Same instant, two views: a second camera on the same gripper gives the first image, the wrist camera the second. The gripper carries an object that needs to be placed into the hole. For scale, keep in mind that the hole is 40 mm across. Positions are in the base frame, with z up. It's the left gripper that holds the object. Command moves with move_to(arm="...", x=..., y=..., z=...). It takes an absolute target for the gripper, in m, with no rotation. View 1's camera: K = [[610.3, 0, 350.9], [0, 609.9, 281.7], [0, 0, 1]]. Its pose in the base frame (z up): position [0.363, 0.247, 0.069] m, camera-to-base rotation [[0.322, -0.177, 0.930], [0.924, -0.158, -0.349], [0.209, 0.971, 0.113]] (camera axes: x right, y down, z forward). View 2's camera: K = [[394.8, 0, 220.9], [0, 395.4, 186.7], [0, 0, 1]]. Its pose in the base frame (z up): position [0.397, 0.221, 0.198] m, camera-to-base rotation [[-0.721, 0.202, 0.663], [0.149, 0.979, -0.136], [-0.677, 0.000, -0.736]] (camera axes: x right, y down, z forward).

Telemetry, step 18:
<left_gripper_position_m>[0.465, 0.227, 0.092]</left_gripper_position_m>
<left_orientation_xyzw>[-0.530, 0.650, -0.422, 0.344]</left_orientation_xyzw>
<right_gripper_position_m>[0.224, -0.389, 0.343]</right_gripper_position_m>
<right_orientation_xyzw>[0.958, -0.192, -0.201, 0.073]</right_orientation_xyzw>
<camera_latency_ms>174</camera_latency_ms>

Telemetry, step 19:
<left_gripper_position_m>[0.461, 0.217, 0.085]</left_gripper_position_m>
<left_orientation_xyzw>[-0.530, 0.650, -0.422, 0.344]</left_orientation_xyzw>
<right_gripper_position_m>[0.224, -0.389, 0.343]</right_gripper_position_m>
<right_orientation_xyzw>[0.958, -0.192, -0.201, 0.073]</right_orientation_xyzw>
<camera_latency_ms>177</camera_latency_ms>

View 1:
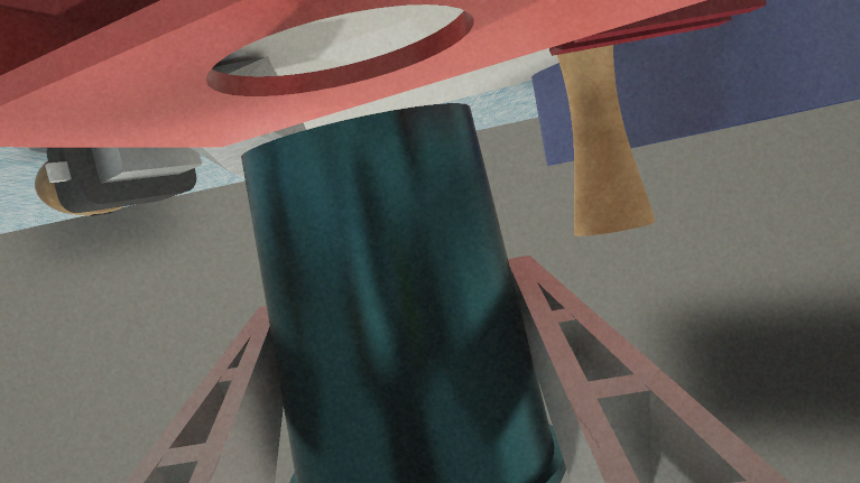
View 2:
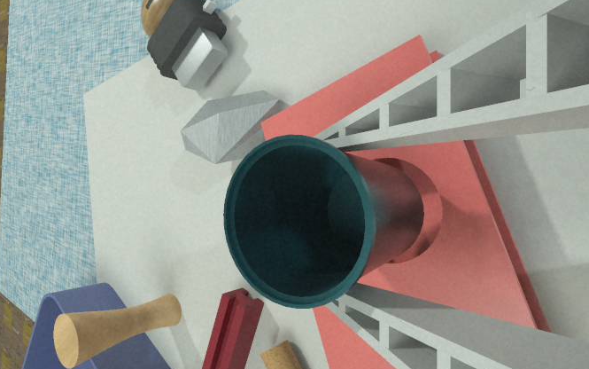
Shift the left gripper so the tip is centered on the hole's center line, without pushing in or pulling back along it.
move_to(arm="left", x=0.461, y=0.217, z=0.085)
